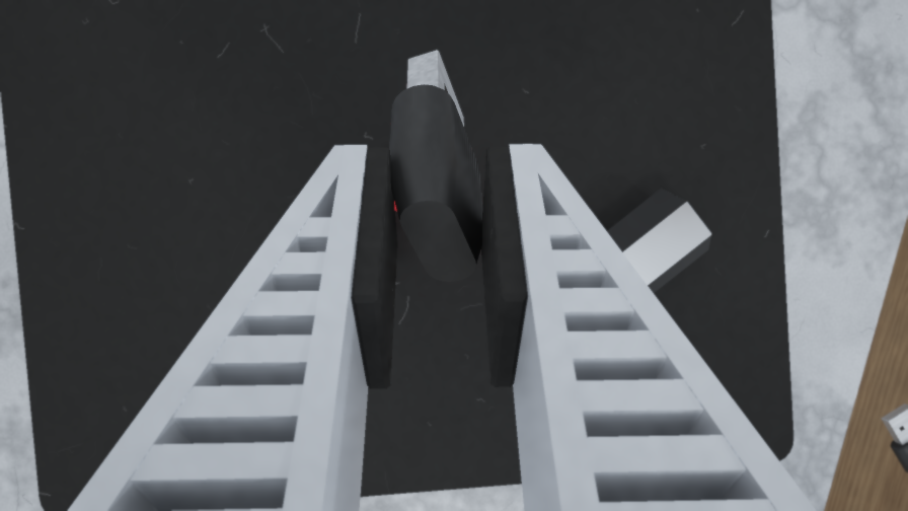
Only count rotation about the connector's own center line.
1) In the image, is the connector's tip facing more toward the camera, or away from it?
Away

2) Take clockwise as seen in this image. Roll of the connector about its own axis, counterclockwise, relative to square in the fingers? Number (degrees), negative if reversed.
18

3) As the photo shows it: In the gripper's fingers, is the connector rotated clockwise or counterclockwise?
Counterclockwise

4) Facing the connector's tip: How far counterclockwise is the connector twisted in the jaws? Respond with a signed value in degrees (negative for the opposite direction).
-18
